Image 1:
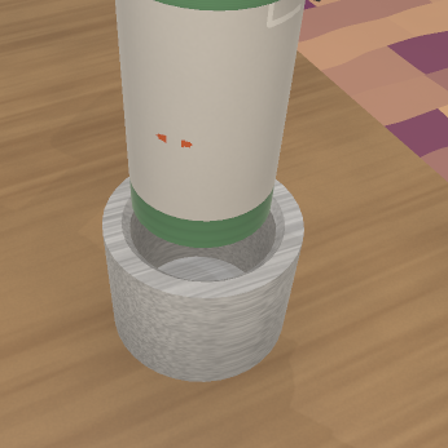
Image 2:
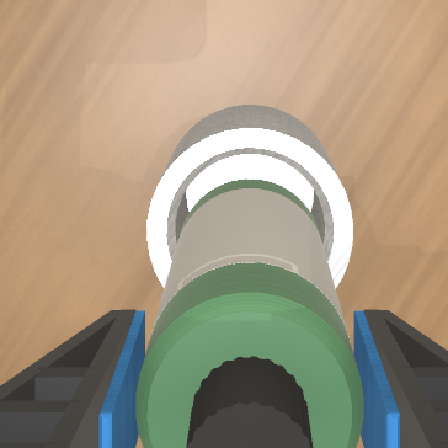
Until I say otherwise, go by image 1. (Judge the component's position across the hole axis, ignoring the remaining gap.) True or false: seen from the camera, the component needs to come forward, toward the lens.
False
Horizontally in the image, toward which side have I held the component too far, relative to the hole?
The left.
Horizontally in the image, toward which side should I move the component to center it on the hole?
The right.
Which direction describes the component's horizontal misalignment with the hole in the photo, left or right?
Left
